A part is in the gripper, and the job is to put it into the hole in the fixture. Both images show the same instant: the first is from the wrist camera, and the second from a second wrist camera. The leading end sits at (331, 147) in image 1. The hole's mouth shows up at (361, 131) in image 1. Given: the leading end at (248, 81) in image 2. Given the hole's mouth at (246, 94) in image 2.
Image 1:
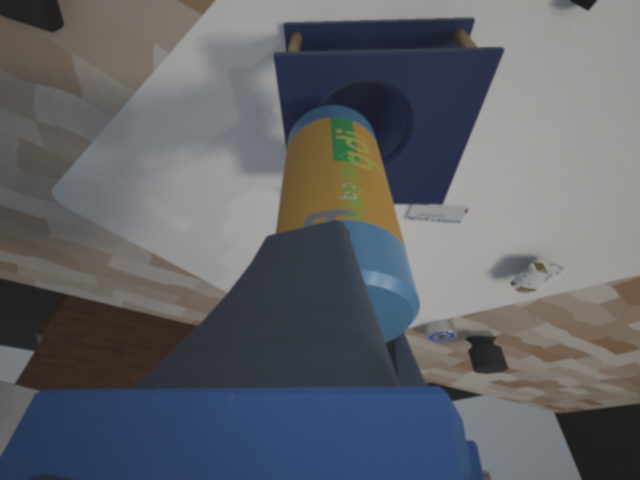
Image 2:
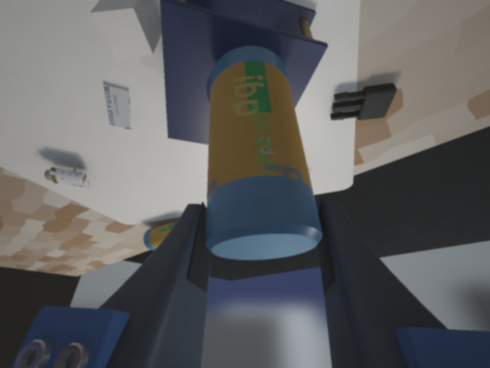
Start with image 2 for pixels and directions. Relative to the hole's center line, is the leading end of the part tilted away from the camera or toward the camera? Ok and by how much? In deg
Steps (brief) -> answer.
If it were straight, the part would be seen about 34° from end-on
It's seen about 37° from end-on
Its tail end leans 37 - 34 = 3° away from the camera, so its leading end points toward the camera
Final answer: 3° toward

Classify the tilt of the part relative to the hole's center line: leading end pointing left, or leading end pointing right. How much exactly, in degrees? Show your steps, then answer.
Leading end at (248, 81)
50 mm back along its center line: (256, 164)
If it were straight, that would be at (249, 161)
The difference has a component of 7.3 px right
At about 2.57 px/mm, that's 7.3 / 2.57 = 2.8 mm
Its tail end leans asin(2.8 / 50) = 3° that way, so its leading end points left
Final answer: 3° left

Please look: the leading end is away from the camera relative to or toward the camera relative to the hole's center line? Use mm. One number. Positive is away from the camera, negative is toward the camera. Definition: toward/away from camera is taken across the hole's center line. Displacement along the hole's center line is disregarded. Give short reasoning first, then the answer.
Image 2: leading end at (248, 81), hole at (246, 94)
Image 1: leading end at (331, 147), hole at (361, 131)
Let g be the gap along the axis, d the offset away from image 2's camera, and s the offset to the right in image 2
s ≈ 1.3 mm
In image 2 it looks -5.7 mm out along the axis: 0.59 g + 0.81 d - 0.01 s = -5.7
In image 1 it looks -13.4 mm across the axis (right is positive): 1.0 d - 0.08 s = -13.4
Solving: g = 8.6 mm, d = -13.3 mm
Final answer: -13.3

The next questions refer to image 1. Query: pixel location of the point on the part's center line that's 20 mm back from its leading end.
(333, 173)

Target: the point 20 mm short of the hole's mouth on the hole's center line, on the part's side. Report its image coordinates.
(364, 159)

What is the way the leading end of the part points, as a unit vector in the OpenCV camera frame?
[-0.01, -0.73, 0.68]

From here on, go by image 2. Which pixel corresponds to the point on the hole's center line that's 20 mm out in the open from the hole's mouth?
(246, 118)

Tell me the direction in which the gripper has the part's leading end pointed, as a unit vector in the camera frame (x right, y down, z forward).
[-0.05, -0.87, 0.49]

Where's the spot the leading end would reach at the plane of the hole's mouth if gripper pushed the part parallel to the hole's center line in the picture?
(248, 71)

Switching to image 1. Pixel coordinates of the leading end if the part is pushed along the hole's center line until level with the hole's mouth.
(331, 136)

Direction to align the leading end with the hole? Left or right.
right

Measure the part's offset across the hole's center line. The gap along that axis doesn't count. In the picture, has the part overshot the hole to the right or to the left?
It has overshot to the left.
